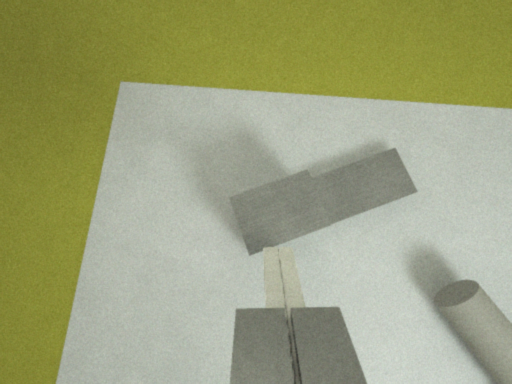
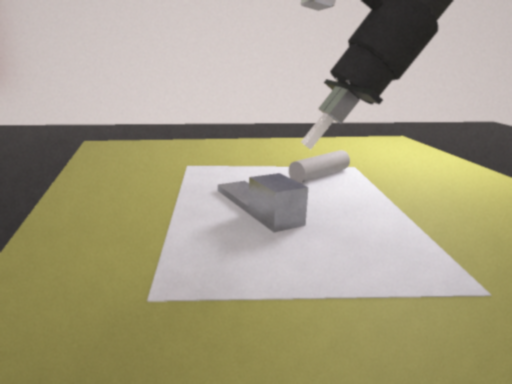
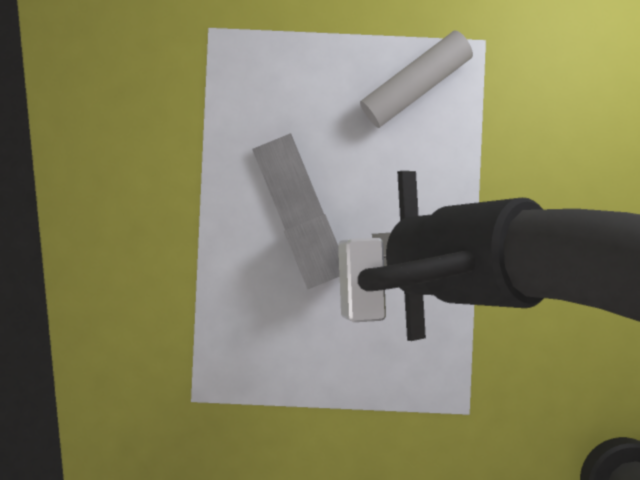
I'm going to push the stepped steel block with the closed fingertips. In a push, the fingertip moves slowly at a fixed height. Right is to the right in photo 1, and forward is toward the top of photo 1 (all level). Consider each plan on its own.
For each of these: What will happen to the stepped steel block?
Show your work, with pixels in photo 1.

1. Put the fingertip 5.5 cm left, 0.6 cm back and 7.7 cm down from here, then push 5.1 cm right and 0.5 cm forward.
Center of mass: (297, 208)
Path: (203, 258) to (266, 252)
Looking along the push, its line passes 3.3 cm right of the center of mass.
Pushing on the right turns it counterclockwise.
Answer: It slides, and turns counterclockwise by about 10° (seen from above).

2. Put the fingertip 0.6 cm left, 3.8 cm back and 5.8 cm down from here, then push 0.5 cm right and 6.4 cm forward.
Center of mass: (297, 208)
Path: (264, 307) to (270, 217)
Looking along the push, its line passes 2.2 cm left of the center of mass.
Pushing on the left turns it clockwise.
Answer: It slides, and turns clockwise by about 15° (seen from above).

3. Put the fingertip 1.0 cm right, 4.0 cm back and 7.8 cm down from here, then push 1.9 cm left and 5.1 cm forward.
Center of mass: (297, 208)
Path: (284, 303) to (260, 237)
Looking along the push, its line passes 3.7 cm left of the center of mass.
Pushing on the left turns it clockwise.
Answer: It slides, and turns clockwise by about 10° (seen from above).

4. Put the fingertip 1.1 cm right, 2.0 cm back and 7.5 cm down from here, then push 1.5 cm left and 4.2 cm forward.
Center of mass: (297, 208)
Path: (285, 278) to (265, 225)
Looking along the push, its line passes 2.9 cm left of the center of mass.
Pushing on the left turns it clockwise.
Answer: It slides, and turns clockwise by about 15° (seen from above).

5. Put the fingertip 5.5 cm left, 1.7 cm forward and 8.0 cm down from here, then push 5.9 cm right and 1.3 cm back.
Center of mass: (297, 208)
Path: (205, 230) to (275, 246)
Looking along the push, its line passes 3.4 cm right of the center of mass.
Pushing on the right turns it counterclockwise.
Answer: It slides, and turns counterclockwise by about 15° (seen from above).

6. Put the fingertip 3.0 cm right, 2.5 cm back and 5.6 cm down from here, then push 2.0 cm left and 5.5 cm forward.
Center of mass: (297, 208)
Path: (314, 288) to (284, 211)
Looking along the push, its line passes 1.3 cm left of the center of mass.
Pushing on the left turns it clockwise.
Answer: It slides, and turns clockwise by about 15° (seen from above).

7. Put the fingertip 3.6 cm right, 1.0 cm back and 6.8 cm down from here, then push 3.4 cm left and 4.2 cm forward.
Center of mass: (297, 208)
Path: (318, 265) to (273, 210)
Looking along the push, its line passes 1.7 cm left of the center of mass.
Pushing on the left turns it clockwise.
Answer: It slides, and turns clockwise by about 20° (seen from above).
